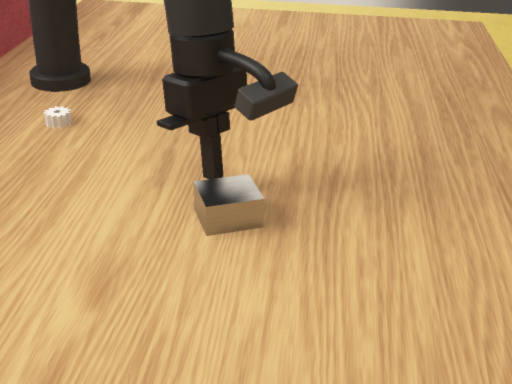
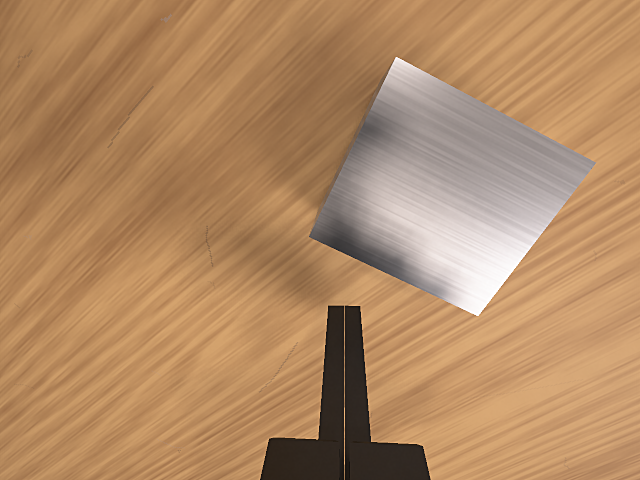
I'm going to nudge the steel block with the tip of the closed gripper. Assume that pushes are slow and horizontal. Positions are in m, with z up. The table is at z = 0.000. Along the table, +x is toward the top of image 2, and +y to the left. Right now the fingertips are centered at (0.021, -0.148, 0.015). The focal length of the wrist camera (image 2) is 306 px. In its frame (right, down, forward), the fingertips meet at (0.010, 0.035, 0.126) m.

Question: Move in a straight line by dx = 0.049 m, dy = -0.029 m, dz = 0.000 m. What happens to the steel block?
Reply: It slides, and turns counterclockwise by about 20° (seen from above).

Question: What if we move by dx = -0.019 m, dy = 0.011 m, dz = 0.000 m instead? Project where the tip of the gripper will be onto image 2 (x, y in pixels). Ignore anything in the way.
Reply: (317, 360)
